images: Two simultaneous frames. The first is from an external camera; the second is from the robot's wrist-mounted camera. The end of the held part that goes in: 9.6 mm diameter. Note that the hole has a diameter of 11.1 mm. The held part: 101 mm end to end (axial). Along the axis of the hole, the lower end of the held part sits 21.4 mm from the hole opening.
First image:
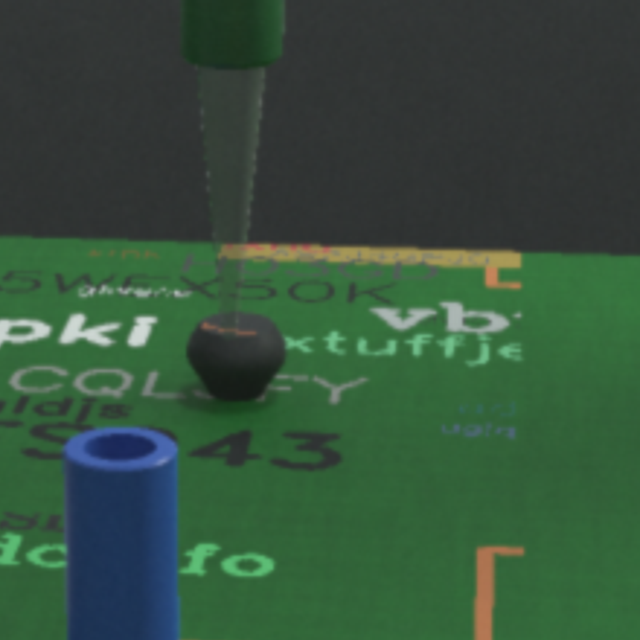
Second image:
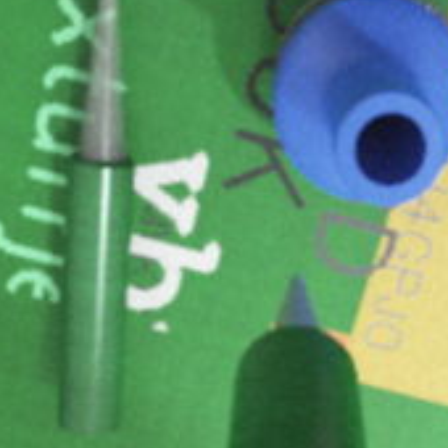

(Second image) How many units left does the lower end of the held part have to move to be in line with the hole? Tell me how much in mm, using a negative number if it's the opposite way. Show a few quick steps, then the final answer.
Tip at x=296, y=281, hole at x=390, y=149
Gap along the axis ≈ 21.4 mm
Pushed straight in, it lands at x=296, y=243
Its miss has a component of 91.7 px left
Scale that way ≈ 6.47 px/mm
Offset = 91.7 / 6.47 = 14.2 mm
Answer: -14.2
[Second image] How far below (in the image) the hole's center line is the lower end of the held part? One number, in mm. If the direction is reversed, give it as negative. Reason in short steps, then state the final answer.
Tip at x=296, y=281, hole at x=390, y=149
Gap along the axis ≈ 21.4 mm
Pushed straight in, it lands at x=296, y=243
Its miss has a component of 94.1 px down in the image
Scale that way ≈ 6.55 px/mm
Offset = 94.1 / 6.55 = 14.4 mm
Answer: 14.4
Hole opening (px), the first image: x=119, y=447
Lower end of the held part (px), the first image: x=229, y=337
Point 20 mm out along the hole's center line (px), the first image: x=118, y=320
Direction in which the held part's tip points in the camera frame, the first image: [0.01, 0.96, 0.28]
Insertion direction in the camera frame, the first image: [0.01, 0.96, 0.28]
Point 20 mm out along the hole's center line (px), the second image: x=400, y=176
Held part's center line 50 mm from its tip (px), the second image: x=296, y=411
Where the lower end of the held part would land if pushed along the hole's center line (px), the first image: x=229, y=477
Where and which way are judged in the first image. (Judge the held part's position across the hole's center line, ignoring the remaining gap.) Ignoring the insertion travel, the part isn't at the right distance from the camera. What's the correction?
Move it farther from the camera.
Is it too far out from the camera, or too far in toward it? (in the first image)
Too far in toward the camera, 12.1 mm.
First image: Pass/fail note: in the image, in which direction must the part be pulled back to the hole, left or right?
Left
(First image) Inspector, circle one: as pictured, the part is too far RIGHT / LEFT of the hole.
Right
